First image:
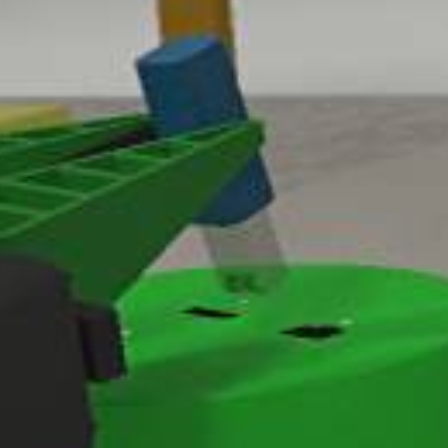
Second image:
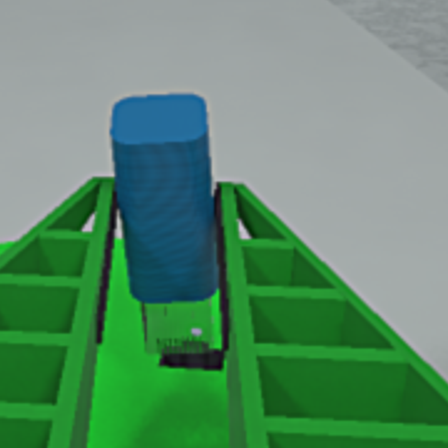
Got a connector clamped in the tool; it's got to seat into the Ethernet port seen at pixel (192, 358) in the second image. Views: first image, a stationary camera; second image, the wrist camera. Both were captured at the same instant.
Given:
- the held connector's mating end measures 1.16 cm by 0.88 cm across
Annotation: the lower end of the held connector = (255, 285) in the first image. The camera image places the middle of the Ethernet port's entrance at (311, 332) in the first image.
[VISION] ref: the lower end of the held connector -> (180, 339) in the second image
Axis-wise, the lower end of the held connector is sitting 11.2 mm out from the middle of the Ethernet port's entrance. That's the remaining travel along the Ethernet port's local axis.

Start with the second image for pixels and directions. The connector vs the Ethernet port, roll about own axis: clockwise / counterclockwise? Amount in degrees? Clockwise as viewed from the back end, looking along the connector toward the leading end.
7 degrees counterclockwise

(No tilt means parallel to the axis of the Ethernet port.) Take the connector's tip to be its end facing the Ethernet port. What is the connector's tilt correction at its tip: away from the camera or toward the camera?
The tip needs 15° toward the camera.

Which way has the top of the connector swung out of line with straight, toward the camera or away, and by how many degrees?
Toward the camera, 15°

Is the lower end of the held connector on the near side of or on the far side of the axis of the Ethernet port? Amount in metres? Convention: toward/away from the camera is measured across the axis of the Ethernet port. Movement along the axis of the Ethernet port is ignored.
0.0113 m to the near side

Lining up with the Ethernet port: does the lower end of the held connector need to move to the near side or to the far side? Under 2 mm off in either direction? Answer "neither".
far side

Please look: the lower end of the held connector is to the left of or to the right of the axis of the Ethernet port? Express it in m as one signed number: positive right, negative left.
-0.0021

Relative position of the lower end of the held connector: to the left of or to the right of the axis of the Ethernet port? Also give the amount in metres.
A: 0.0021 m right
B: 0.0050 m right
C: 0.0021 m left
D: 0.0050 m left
C
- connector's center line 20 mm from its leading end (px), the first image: (223, 186)
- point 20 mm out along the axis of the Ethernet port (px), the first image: (302, 227)
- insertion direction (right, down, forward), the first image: [0.12, 0.97, 0.22]
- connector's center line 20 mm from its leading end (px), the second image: (171, 253)
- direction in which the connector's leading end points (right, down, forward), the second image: [0.10, 0.86, 0.50]
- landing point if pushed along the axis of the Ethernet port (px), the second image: (181, 395)
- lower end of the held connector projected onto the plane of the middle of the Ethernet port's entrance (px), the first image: (261, 344)

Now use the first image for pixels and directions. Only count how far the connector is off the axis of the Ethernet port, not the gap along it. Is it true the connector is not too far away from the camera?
Yes

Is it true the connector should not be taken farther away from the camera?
No
